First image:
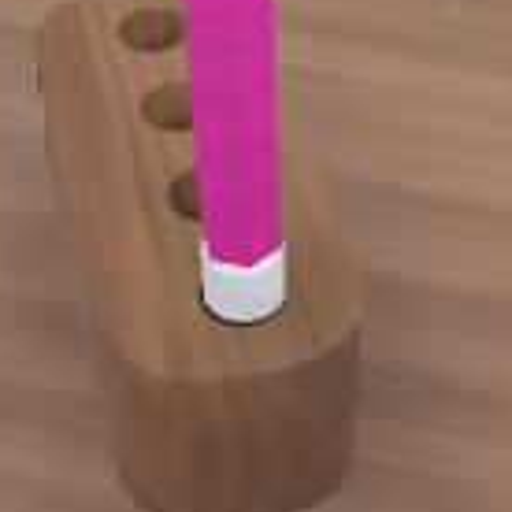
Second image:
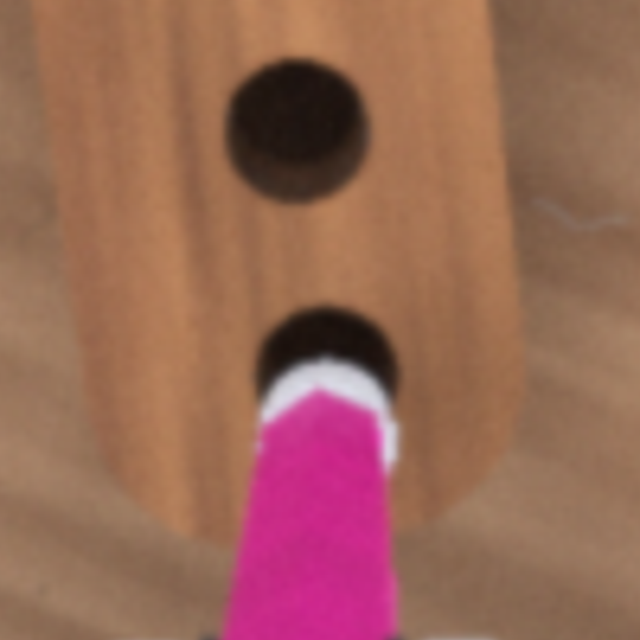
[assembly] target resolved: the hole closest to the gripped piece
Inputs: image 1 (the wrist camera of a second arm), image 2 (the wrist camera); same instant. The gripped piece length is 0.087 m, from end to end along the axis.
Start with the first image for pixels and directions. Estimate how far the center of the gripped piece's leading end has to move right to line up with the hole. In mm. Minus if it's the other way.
-0.3

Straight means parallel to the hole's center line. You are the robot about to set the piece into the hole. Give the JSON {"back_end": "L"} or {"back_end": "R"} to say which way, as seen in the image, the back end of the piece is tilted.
{"back_end": "L"}

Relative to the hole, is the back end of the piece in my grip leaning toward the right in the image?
No

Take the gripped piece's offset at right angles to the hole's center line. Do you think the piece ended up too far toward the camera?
Yes

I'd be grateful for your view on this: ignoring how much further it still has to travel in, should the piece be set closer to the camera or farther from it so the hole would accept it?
farther

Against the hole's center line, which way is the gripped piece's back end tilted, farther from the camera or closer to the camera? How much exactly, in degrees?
farther, 1 deg
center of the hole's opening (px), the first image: (242, 293)
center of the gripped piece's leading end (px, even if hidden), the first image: (244, 297)
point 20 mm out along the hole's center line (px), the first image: (239, 158)
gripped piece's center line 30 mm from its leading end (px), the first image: (231, 78)
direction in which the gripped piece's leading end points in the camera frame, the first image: [0.11, 0.75, 0.66]
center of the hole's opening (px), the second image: (326, 376)
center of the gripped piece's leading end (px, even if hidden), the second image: (326, 424)
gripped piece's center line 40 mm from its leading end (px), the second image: (316, 581)
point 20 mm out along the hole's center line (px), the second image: (331, 443)
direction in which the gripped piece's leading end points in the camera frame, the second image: [0.03, -0.16, 0.99]
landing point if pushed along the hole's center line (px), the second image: (326, 416)
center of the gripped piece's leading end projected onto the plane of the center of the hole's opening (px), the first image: (244, 312)

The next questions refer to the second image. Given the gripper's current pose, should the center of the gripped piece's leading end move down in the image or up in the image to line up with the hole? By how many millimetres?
up, 2.8 mm

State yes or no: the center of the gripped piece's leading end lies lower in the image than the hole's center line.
yes

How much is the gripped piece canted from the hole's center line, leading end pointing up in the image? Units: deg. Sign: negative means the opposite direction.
-1
